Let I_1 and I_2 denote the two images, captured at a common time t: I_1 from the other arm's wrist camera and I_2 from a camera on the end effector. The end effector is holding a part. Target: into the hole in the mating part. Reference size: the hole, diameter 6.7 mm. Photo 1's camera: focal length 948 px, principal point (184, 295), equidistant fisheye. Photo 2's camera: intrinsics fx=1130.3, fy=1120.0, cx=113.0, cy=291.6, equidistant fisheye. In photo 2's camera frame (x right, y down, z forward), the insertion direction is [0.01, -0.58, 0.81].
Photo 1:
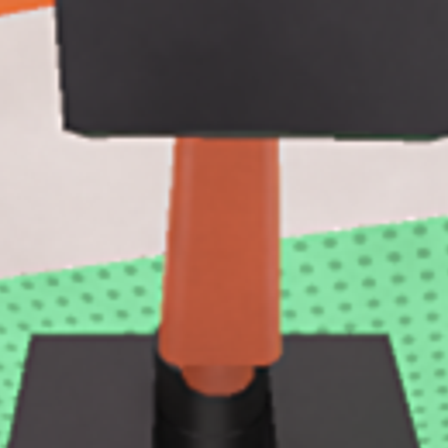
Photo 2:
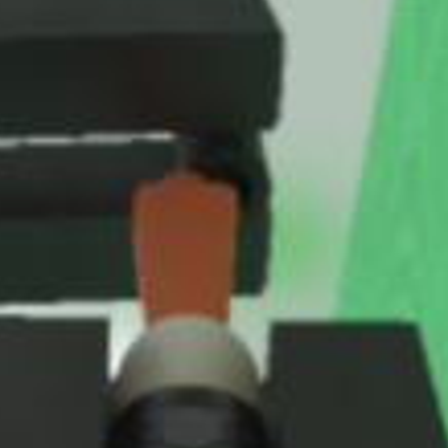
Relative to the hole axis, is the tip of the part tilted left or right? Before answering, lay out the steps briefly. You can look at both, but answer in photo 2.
Tip at (184, 194)
30 mm back along its center line: (187, 359)
If it were straight, that would be at (199, 358)
The difference has a component of 11.9 px left
At about 10.82 px/mm, that's 11.9 / 10.82 = 1.1 mm
Its rear end leans asin(1.1 / 30) = 2° that way, so its tip points right
=> Right

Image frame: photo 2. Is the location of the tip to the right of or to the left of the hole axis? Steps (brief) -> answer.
Tip at (184, 194), hole at (225, 190)
Gap along the axis ≈ 0.3 mm
Pushed straight in, it lands at (184, 192)
Its miss has a component of 41.0 px left
Scale that way ≈ 8.74 px/mm
Offset = 41.0 / 8.74 = 4.7 mm
=> Left
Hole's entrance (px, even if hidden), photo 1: (212, 338)
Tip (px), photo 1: (217, 370)
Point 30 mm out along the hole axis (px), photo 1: (219, 32)
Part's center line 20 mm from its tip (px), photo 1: (224, 180)
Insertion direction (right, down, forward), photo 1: [0.00, 0.79, 0.62]
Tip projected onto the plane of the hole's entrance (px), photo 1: (217, 372)
